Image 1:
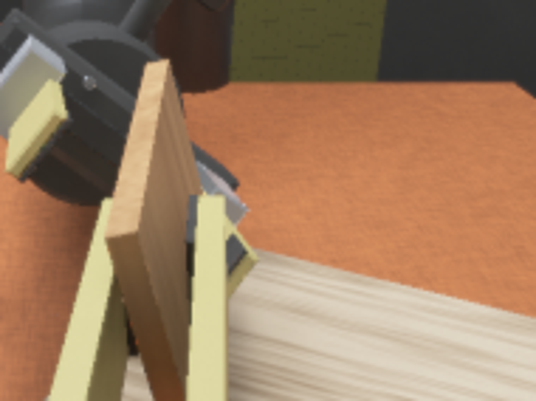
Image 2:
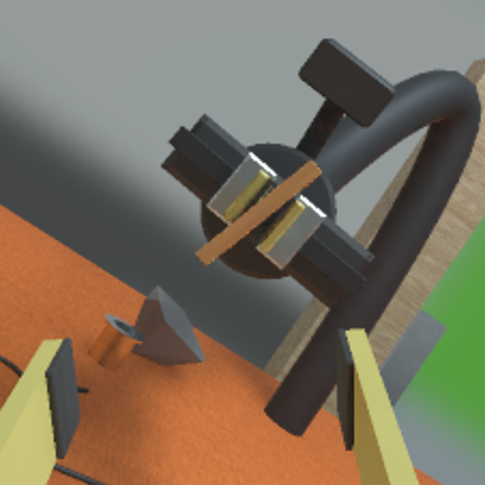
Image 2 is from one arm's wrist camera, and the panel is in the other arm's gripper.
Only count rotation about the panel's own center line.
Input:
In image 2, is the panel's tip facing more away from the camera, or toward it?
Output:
Toward

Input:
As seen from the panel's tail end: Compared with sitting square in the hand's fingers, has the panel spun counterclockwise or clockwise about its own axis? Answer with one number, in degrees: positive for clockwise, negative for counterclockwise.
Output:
-11

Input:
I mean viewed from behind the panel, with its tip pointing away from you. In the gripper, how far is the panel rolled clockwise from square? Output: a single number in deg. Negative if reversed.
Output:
-11
